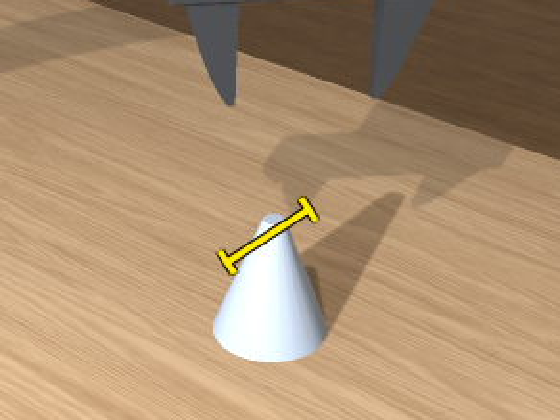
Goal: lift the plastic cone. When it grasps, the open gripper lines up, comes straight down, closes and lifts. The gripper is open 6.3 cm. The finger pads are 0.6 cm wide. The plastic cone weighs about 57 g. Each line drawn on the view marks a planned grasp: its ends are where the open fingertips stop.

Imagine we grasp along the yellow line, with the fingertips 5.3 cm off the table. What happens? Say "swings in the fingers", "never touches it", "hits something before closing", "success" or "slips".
success
